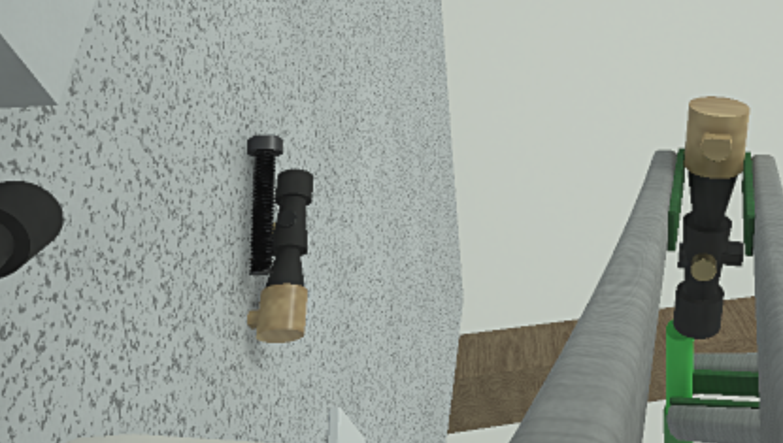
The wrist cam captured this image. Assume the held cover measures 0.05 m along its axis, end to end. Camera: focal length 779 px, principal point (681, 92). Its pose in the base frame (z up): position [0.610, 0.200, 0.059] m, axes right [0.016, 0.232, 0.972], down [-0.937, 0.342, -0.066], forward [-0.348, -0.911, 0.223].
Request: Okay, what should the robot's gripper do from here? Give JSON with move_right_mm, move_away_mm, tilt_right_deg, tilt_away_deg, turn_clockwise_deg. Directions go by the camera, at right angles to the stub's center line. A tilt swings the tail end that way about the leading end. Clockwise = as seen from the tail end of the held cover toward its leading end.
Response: {"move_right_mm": -3.6, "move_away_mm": 0.2, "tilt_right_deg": -4, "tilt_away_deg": -16, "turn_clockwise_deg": 0}

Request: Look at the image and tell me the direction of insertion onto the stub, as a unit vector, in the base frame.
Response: [-0.97, -0.23, 0.06]

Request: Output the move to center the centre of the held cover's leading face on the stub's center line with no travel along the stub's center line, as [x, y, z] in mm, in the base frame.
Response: [0.1, -1.1, -3.4]

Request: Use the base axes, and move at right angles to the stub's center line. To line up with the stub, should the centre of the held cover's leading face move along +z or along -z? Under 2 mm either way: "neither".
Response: -z

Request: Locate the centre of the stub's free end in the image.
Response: (680, 329)

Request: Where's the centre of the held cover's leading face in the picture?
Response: (696, 325)

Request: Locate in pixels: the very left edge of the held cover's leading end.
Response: (672, 323)

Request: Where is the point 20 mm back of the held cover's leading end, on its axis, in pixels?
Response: (705, 242)

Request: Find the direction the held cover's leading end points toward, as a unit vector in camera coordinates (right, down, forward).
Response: [-0.08, 0.95, 0.30]

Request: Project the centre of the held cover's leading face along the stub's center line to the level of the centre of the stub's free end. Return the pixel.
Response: (696, 330)
